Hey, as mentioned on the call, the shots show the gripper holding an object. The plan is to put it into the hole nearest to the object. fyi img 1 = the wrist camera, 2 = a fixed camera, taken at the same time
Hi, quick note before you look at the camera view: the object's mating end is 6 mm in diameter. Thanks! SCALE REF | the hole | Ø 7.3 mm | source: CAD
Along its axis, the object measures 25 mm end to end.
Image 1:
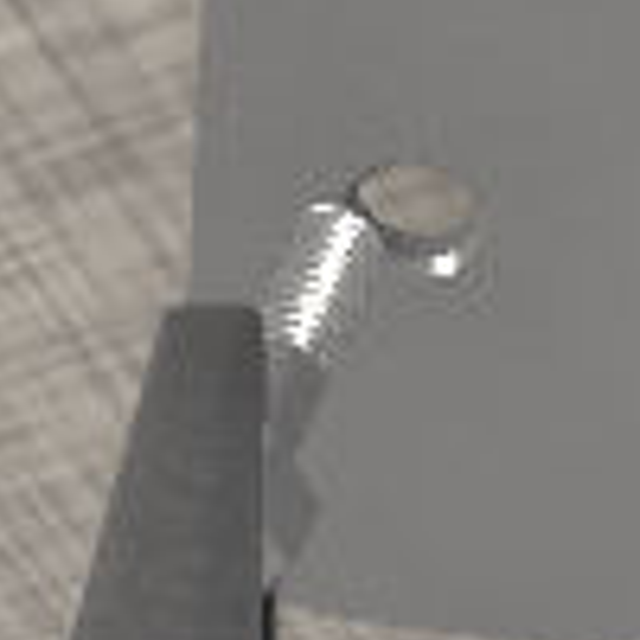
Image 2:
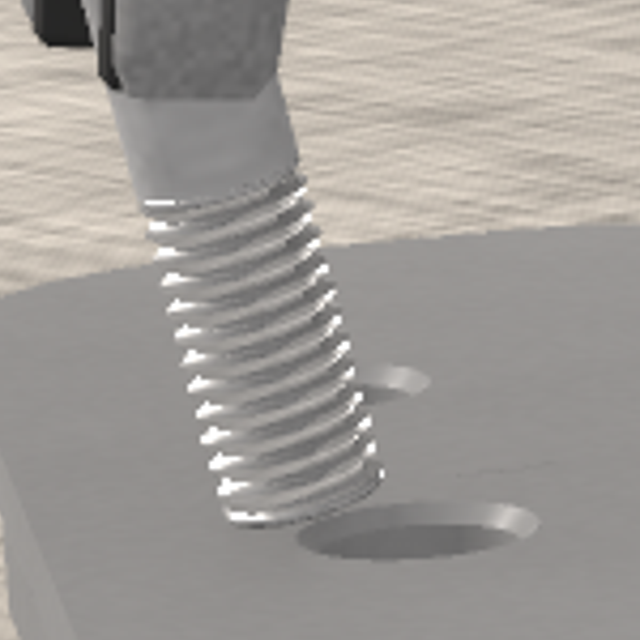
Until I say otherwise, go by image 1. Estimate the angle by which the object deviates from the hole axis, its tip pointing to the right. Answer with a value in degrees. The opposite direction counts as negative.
+11
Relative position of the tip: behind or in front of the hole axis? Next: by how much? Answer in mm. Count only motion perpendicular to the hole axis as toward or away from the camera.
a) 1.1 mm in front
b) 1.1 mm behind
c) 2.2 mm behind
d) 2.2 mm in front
b
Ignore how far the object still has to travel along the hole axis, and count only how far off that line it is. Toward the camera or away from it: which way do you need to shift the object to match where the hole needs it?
Toward
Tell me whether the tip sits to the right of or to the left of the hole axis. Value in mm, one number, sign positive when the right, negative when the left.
-4.0
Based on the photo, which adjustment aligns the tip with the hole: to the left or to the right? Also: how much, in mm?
right, 4.0 mm
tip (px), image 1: [340, 241]
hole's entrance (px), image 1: [412, 220]
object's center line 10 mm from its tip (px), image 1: [285, 353]
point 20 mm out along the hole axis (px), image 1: [376, 459]
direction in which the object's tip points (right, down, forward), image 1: [0.30, -0.57, 0.77]
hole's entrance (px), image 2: [418, 529]
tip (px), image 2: [305, 499]
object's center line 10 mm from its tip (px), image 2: [232, 229]
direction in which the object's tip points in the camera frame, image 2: [0.24, 0.93, 0.26]
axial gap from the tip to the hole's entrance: 1.7 mm
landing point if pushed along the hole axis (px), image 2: [308, 546]
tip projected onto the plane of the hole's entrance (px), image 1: [344, 222]
